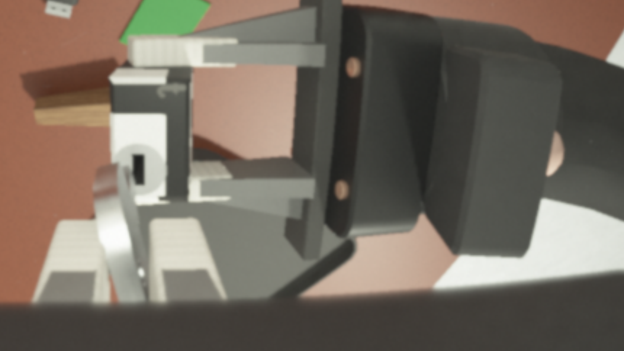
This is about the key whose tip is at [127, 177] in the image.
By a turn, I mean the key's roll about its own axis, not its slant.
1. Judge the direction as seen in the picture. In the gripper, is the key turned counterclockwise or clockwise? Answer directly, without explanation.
Counterclockwise
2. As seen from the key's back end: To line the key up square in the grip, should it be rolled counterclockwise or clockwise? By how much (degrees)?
14° clockwise
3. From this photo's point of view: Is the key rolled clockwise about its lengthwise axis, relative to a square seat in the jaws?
No
